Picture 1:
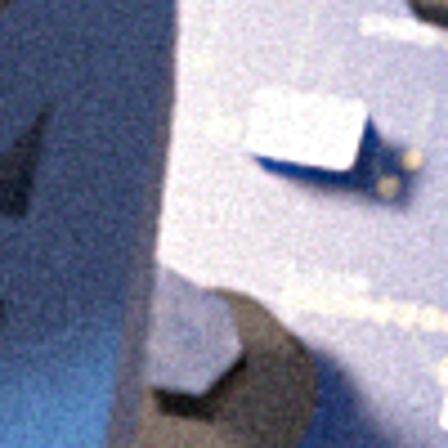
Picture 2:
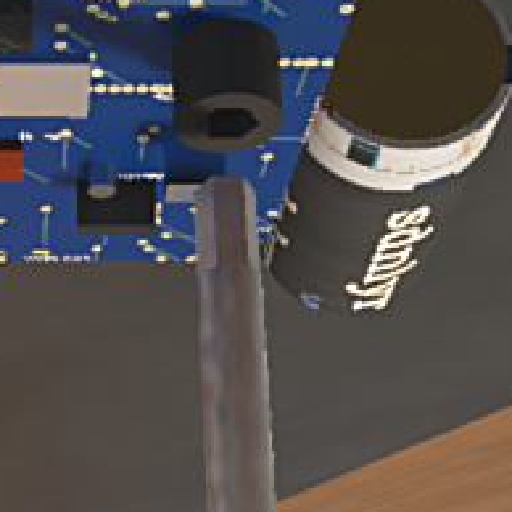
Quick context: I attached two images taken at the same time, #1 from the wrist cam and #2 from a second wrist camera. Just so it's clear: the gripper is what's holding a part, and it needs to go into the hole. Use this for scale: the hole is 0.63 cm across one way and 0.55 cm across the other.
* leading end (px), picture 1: (189, 342)
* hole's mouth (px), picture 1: (199, 374)
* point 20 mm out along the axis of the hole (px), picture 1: (119, 310)
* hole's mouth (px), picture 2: (228, 124)
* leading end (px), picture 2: (223, 188)
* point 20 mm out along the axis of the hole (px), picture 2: (236, 311)
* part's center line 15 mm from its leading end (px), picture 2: (231, 327)
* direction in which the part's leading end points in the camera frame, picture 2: [0.00, -0.94, 0.33]
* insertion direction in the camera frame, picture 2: [0.00, -0.96, 0.28]
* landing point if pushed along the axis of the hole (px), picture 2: (221, 128)
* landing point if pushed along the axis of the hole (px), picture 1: (213, 362)

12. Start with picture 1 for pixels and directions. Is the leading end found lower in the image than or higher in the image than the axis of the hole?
higher

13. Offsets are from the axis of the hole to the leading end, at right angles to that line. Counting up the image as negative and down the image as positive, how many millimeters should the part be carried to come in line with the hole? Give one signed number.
+0.7 mm

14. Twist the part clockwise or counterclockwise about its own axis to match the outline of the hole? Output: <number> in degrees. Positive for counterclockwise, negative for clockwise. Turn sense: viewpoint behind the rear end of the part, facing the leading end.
0

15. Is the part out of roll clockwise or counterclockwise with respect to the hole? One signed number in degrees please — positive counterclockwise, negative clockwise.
0
